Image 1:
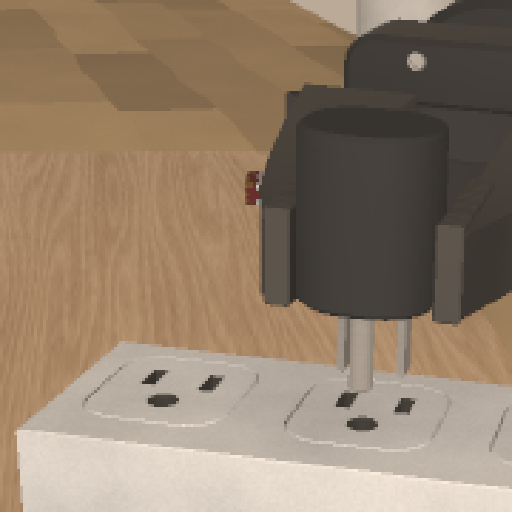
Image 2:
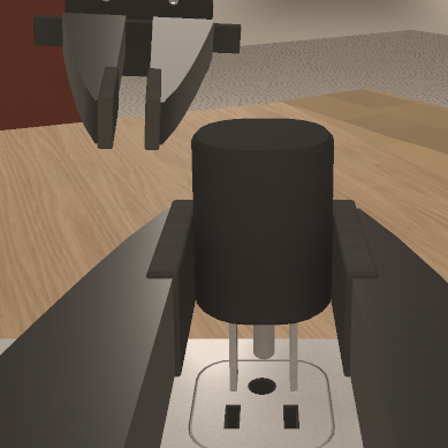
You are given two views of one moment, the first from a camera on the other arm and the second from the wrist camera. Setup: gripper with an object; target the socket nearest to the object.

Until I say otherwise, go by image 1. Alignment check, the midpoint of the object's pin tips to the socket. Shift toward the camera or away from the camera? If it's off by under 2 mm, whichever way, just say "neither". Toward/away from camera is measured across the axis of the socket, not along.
neither
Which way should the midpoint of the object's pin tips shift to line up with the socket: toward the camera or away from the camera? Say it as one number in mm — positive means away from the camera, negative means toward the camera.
0.1
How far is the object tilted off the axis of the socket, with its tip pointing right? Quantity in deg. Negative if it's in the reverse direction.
0
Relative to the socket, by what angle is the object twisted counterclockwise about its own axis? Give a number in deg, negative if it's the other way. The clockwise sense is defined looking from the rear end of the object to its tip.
0
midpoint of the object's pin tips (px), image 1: (368, 378)
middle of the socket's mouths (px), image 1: (369, 412)
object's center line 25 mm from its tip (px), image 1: (370, 264)
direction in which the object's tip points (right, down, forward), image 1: [-0.07, 0.93, 0.37]
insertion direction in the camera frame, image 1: [-0.06, 0.93, 0.37]
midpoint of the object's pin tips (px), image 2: (263, 369)
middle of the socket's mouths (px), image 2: (261, 401)
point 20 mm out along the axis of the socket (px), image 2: (261, 320)
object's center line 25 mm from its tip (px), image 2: (263, 264)
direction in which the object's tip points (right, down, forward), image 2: [0.00, 0.98, 0.22]
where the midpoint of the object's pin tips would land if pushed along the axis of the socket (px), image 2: (263, 401)
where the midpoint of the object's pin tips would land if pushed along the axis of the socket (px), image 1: (367, 412)
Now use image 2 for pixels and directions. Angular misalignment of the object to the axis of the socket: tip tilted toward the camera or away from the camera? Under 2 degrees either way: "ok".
ok
